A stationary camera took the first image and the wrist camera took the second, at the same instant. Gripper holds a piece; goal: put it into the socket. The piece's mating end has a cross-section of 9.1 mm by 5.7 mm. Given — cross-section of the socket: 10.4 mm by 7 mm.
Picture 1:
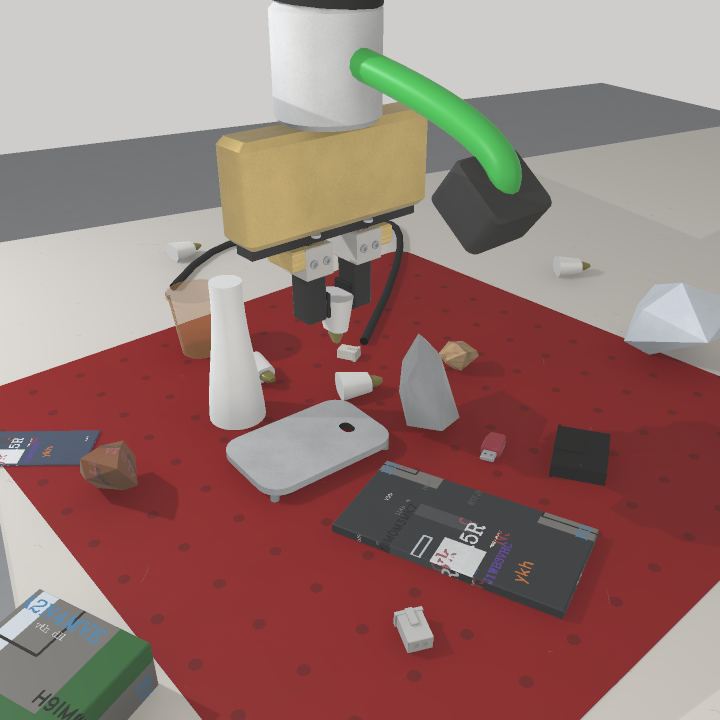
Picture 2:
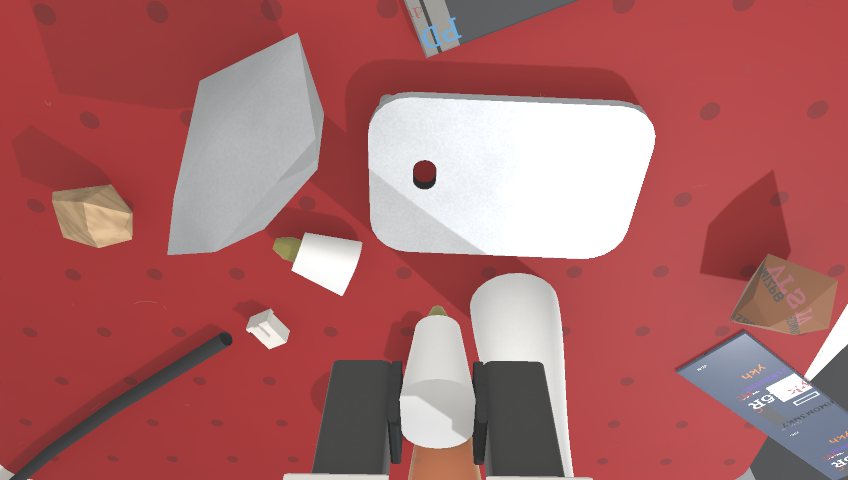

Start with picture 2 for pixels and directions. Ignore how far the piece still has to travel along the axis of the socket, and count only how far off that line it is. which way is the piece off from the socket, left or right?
right
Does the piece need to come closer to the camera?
Yes.
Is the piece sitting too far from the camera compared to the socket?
Yes
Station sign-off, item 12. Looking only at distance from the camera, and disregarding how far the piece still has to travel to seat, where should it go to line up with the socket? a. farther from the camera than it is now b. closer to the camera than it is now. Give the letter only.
b
